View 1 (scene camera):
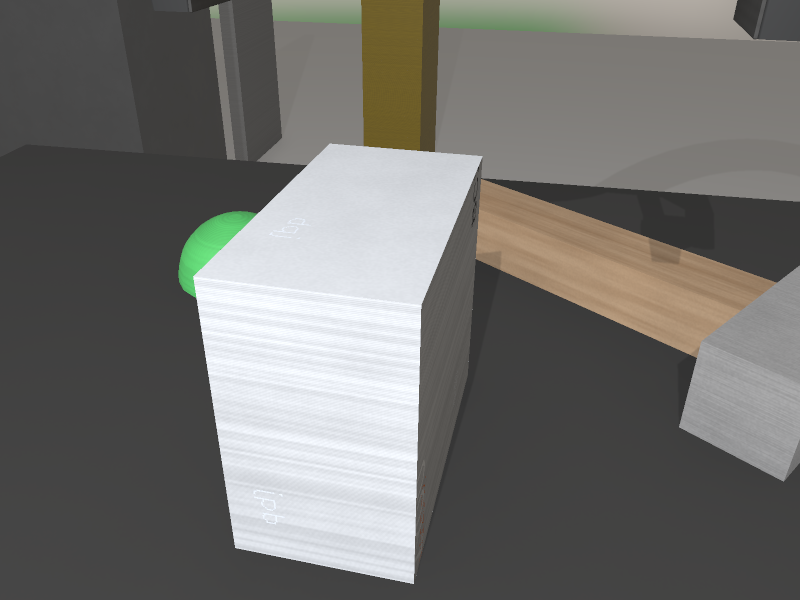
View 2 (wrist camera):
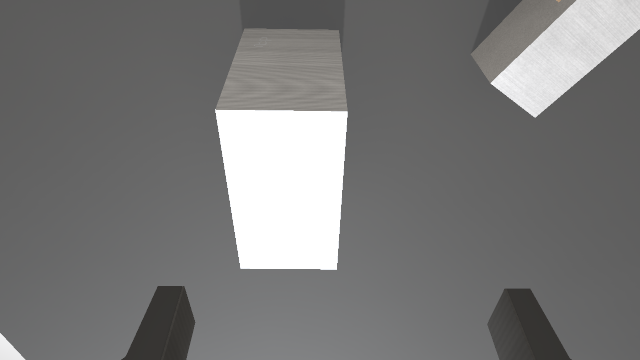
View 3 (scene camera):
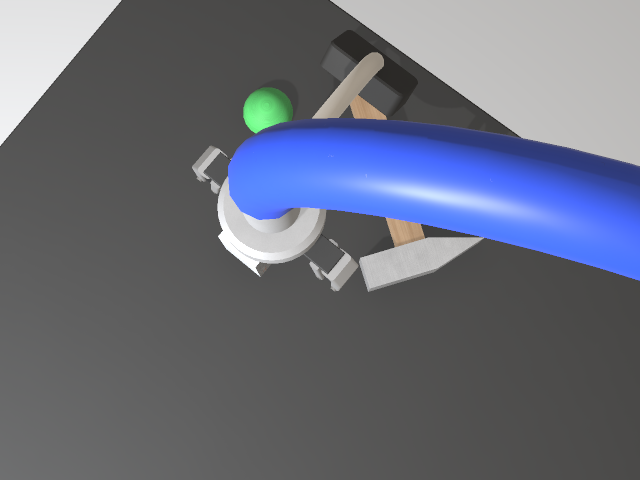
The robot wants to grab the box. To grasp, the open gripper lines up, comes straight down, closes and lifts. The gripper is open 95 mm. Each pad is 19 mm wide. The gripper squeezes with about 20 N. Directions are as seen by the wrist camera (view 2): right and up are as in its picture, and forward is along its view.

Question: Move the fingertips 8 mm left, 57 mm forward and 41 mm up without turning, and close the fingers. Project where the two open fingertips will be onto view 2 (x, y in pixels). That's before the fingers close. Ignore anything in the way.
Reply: (212, 175) and (425, 177)

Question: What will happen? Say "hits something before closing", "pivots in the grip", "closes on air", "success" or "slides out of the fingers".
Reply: success

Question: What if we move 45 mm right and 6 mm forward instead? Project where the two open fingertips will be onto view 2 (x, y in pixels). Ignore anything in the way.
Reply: (334, 299) and (623, 301)

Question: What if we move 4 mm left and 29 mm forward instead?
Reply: (203, 282) and (453, 283)

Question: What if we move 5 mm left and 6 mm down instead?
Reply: (175, 323) and (480, 325)

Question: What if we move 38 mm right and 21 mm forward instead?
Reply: (312, 287) and (574, 289)
